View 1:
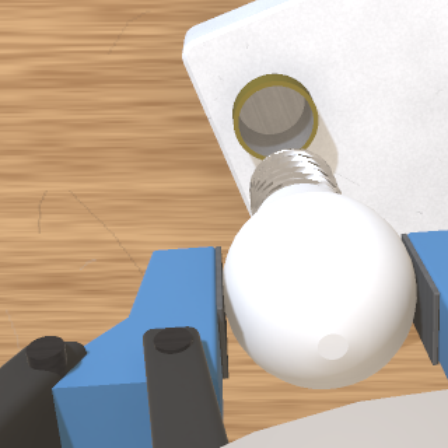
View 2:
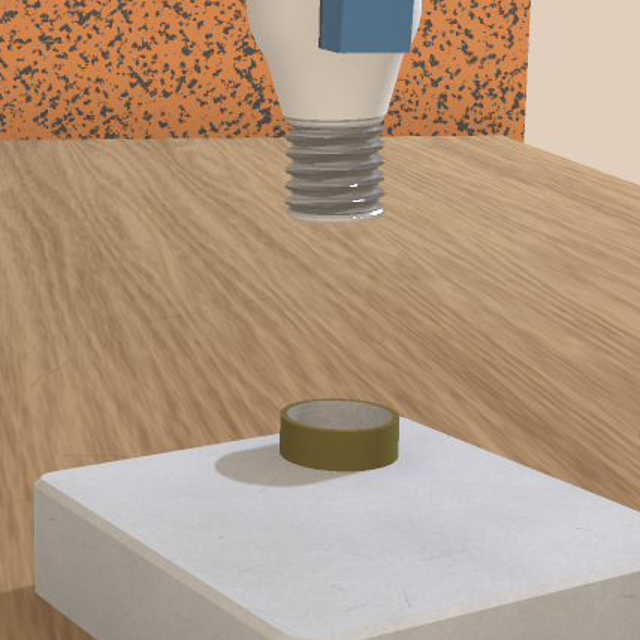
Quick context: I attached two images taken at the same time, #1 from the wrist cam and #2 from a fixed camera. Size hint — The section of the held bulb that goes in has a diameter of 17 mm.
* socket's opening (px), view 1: [275, 122]
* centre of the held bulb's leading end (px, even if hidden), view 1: [291, 186]
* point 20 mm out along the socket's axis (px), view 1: [284, 151]
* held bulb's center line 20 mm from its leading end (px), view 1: [304, 237]
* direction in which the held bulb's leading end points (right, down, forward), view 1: [-0.01, -0.33, 0.94]
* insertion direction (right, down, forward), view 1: [0.00, -0.30, 0.95]
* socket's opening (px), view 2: [339, 414]
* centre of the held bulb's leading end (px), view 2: [334, 215]
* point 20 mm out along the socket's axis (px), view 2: [342, 300]
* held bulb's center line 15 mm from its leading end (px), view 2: [334, 125]
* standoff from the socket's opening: 34.6 mm
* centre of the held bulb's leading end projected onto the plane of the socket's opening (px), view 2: [329, 415]
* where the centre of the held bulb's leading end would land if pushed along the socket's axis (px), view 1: [276, 129]
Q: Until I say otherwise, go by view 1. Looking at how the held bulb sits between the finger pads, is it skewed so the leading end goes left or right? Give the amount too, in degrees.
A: 0°
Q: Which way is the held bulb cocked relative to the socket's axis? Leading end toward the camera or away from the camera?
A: toward
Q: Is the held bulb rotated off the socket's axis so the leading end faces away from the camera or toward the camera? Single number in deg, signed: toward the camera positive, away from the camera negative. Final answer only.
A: 2
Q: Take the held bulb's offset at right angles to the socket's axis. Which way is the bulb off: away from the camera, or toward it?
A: away
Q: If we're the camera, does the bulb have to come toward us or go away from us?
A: toward us
